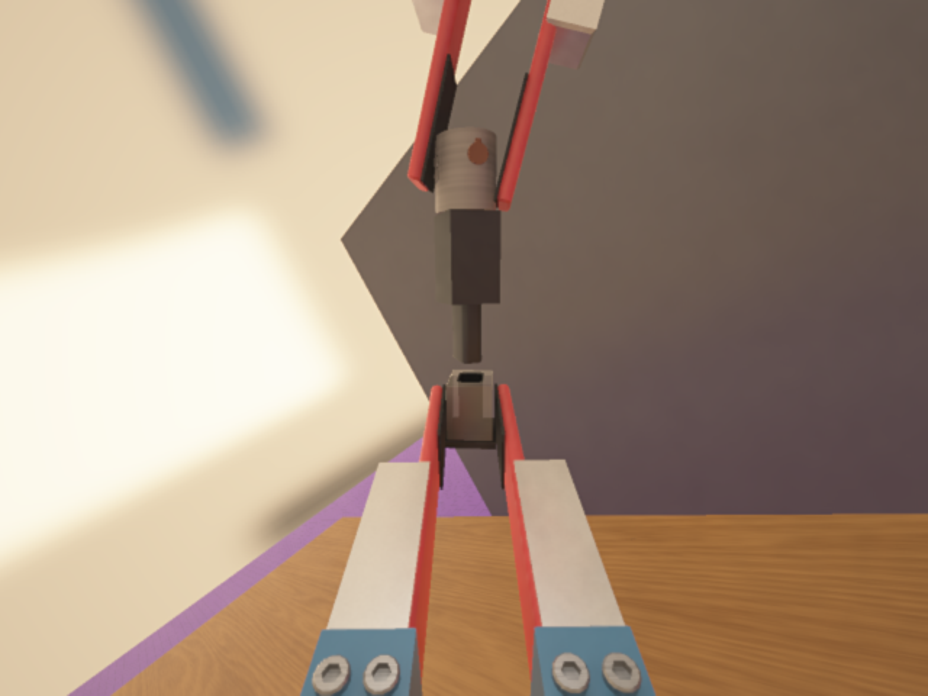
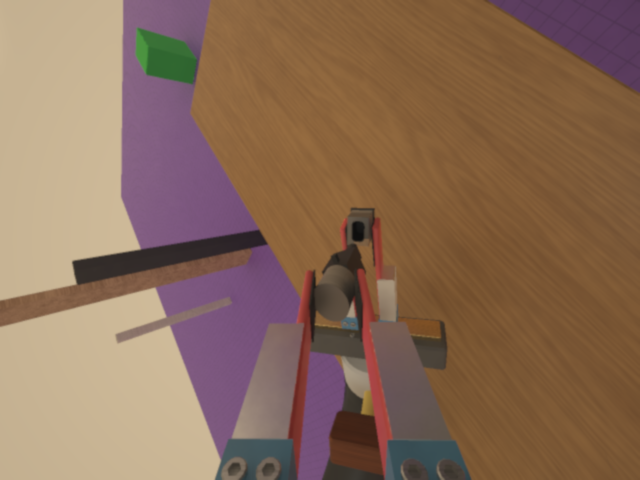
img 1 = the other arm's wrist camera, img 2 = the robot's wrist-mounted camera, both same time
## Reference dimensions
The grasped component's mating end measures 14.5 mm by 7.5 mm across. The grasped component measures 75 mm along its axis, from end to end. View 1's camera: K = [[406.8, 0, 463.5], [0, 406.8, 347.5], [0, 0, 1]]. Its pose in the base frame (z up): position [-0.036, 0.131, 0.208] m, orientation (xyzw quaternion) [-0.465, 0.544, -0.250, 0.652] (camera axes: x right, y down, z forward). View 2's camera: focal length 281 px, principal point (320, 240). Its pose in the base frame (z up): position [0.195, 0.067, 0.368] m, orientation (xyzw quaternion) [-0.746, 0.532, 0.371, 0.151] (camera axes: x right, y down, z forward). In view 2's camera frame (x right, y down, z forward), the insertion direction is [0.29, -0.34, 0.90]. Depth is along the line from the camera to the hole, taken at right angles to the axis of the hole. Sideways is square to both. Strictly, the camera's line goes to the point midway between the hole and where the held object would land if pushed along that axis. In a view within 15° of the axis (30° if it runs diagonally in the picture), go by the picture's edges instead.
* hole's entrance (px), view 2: (358, 231)
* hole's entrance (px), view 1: (471, 377)
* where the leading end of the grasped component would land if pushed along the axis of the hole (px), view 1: (467, 386)
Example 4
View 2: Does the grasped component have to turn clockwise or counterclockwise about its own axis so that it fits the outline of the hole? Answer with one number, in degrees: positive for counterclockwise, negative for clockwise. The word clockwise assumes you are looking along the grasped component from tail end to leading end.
-23
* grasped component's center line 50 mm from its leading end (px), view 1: (465, 217)
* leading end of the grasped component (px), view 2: (355, 251)
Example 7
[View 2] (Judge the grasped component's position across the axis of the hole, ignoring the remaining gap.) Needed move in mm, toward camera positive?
12 mm
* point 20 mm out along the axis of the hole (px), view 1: (470, 327)
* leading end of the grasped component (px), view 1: (467, 359)
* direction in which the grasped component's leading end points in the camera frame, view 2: [0.29, -0.34, 0.90]
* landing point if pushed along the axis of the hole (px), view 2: (357, 247)
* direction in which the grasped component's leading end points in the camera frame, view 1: [0.01, 0.98, 0.18]
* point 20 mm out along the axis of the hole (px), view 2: (353, 240)
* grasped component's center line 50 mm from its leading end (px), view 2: (340, 281)
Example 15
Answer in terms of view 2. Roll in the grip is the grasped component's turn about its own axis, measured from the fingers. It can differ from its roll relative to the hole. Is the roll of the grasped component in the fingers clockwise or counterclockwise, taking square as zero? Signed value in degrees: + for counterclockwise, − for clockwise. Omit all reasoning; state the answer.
23
